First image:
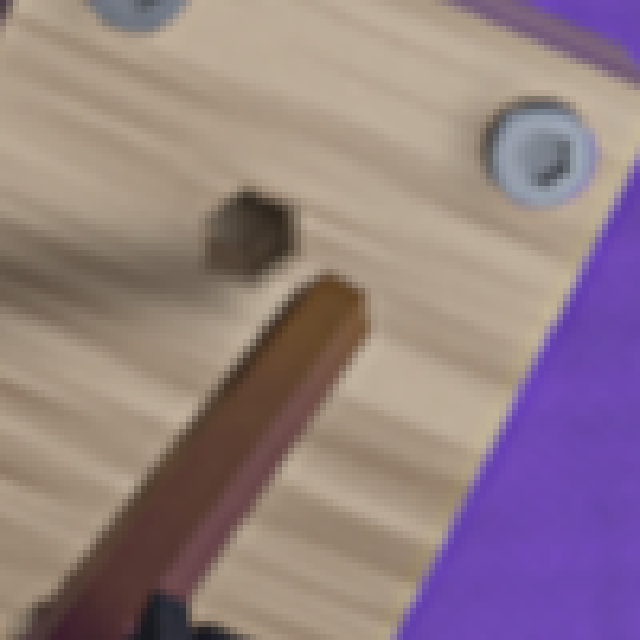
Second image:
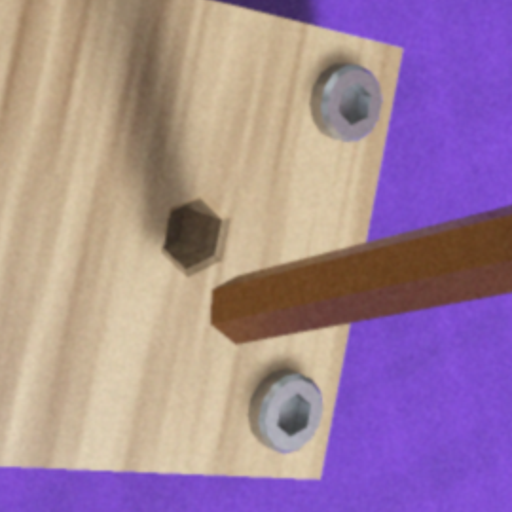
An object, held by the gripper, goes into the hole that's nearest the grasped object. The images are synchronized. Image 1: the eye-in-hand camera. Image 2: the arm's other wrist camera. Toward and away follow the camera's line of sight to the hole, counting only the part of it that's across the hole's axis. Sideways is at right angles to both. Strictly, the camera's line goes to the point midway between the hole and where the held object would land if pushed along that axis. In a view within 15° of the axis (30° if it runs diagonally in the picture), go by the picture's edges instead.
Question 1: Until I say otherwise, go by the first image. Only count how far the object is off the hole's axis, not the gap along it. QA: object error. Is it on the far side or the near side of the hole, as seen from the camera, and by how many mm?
Far side, 3.0 mm
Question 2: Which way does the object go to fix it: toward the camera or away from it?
Toward the camera, 3.0 mm.
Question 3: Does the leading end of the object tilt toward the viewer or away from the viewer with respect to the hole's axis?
Away
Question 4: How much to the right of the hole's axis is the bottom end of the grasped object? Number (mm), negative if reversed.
2.9
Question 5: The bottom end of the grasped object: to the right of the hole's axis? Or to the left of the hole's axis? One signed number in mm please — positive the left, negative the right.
-2.9
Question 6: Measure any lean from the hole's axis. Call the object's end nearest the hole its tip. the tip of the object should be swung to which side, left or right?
left
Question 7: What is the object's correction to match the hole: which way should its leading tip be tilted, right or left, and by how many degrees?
Left, 17.3 degrees
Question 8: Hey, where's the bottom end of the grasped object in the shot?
(331, 311)
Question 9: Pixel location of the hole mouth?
(250, 237)
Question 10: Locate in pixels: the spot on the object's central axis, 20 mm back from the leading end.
(247, 427)
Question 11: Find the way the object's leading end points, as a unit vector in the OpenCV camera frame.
[0.27, -0.12, 0.96]
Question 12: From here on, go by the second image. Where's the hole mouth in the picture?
(196, 234)
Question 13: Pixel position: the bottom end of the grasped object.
(234, 310)
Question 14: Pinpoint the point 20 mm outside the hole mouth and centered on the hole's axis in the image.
(357, 292)
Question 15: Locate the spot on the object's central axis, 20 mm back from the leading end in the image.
(399, 273)
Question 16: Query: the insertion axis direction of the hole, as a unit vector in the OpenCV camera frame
[-0.54, -0.03, 0.84]
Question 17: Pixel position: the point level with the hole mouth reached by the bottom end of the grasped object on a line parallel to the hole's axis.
(183, 288)
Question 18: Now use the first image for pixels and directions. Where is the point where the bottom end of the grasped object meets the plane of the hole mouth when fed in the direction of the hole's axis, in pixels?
(315, 268)
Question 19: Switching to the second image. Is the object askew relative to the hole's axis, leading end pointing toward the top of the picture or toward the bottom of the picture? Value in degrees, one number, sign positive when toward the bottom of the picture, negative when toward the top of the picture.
17.7
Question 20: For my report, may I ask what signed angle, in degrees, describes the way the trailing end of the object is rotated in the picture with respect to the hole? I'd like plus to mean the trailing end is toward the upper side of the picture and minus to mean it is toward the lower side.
+17.7°
